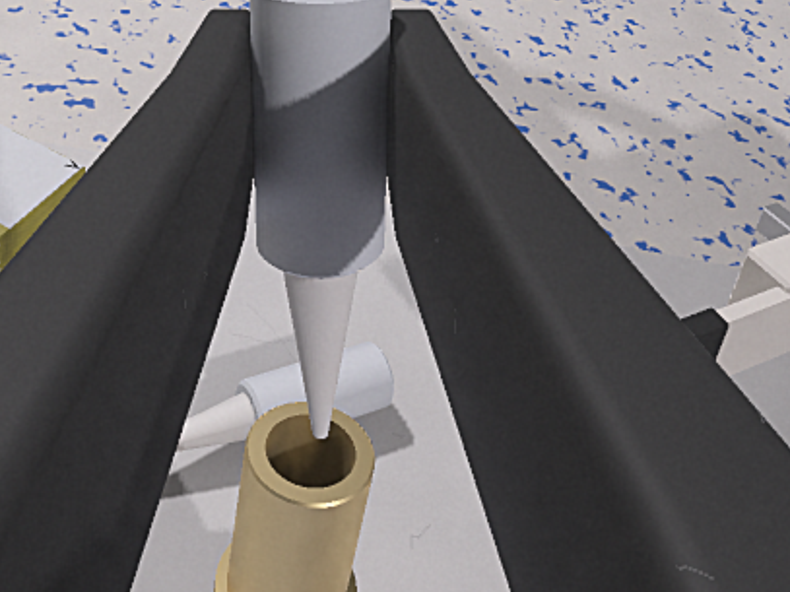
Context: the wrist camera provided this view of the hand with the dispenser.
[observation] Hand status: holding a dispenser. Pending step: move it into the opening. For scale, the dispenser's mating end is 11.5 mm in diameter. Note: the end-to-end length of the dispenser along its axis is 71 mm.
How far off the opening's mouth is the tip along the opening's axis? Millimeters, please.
9.8 mm
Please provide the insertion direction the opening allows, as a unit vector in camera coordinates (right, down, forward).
[-0.13, 0.88, 0.45]
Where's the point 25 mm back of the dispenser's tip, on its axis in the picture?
(320, 291)
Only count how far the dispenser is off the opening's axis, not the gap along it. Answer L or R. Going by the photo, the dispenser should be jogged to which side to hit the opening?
L
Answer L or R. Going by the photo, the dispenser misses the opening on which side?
R
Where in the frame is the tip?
(320, 433)
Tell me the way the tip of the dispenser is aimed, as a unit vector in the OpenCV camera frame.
[0.00, 0.93, 0.36]
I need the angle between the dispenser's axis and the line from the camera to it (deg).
48.6
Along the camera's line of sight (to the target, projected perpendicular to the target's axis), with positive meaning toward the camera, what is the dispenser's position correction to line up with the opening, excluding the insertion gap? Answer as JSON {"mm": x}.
{"mm": -5.4}
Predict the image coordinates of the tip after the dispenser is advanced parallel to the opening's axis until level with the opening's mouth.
(312, 478)
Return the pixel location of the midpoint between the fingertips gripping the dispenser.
(320, 89)
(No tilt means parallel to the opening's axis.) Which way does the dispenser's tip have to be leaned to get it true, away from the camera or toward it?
Away
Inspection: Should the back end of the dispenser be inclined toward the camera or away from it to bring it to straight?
The back end should be inclined 4.9° toward the camera.
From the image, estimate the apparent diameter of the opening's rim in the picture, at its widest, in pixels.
92
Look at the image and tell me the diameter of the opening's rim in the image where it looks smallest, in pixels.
72
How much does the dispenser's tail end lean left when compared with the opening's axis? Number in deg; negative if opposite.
+8.3
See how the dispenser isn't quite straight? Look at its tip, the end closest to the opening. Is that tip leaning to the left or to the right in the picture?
Right
